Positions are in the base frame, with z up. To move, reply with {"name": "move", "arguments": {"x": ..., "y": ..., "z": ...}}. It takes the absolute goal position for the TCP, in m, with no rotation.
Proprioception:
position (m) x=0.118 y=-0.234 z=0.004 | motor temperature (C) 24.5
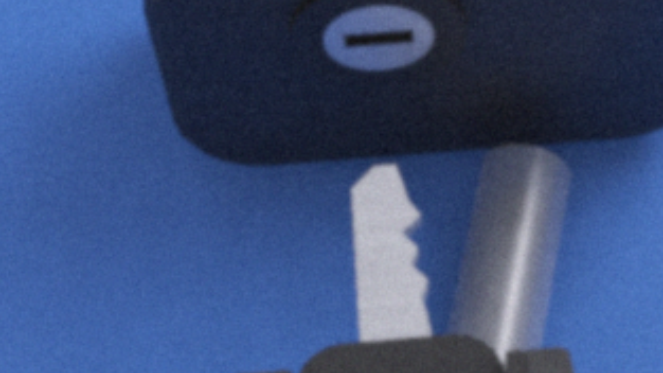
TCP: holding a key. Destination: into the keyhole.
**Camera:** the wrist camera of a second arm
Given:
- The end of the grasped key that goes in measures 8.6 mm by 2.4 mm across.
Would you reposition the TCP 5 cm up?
{"name": "move", "arguments": {"x": 0.118, "y": -0.234, "z": 0.054}}
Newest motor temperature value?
24.5 C
